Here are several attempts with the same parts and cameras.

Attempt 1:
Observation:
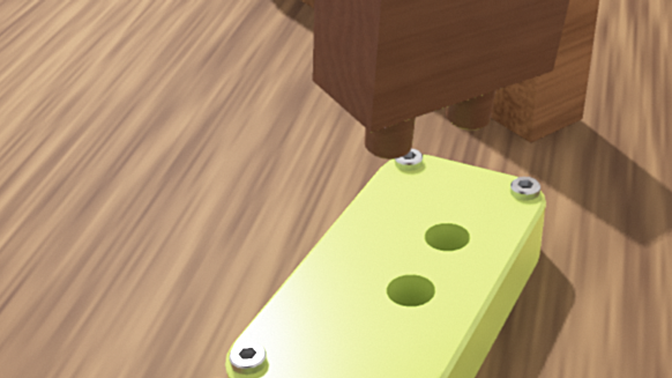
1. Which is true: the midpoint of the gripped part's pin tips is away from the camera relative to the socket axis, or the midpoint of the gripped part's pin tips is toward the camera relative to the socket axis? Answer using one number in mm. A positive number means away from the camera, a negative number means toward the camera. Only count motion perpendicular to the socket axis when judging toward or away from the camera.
2.2
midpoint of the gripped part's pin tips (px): [428, 132]

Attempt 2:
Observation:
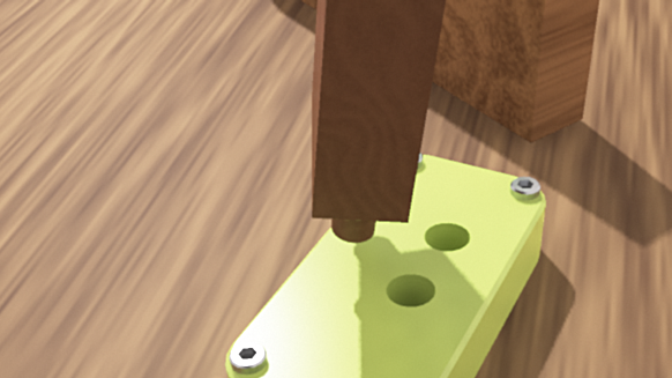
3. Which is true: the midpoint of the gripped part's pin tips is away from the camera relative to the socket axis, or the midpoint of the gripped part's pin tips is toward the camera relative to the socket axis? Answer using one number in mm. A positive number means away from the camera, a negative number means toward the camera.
7.3
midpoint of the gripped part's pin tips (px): [351, 200]

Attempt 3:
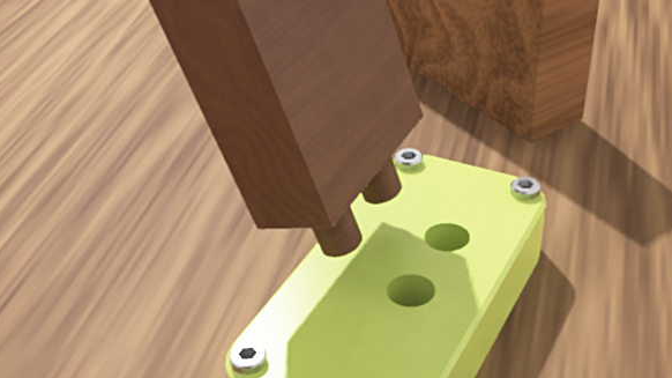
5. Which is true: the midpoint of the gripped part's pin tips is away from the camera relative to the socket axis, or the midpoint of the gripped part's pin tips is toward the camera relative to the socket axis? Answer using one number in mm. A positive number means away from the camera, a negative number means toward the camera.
5.8
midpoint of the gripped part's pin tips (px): [364, 219]
